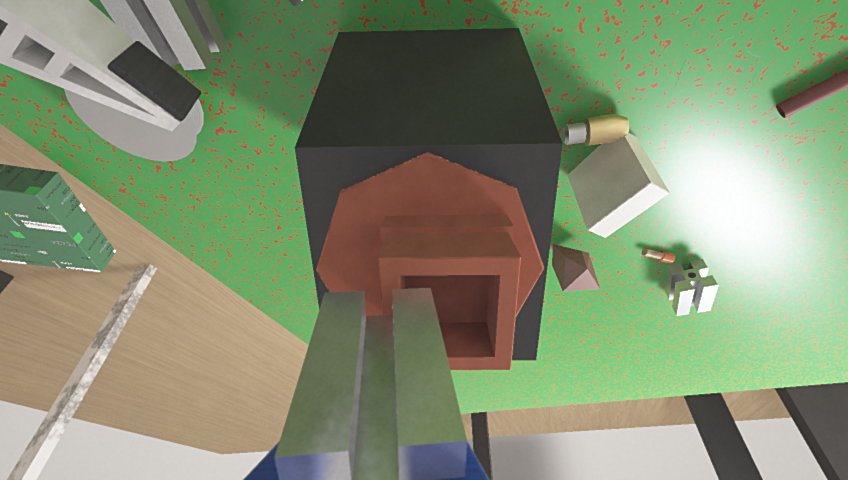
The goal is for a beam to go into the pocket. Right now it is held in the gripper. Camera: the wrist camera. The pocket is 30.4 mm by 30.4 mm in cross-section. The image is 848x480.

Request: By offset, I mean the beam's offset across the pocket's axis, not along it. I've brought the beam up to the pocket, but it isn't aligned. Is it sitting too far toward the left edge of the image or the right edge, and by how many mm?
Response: The left edge, 21 mm
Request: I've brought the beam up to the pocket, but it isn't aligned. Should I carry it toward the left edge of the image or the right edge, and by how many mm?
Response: The right edge, 21 mm
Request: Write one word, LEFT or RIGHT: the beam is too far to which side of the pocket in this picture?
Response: LEFT
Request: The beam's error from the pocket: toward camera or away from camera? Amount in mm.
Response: Away from camera, 3 mm.
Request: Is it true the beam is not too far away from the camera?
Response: No
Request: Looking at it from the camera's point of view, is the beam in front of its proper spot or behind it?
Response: behind
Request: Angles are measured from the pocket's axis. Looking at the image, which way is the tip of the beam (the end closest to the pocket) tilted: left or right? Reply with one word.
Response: left
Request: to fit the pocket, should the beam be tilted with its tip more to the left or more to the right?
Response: right
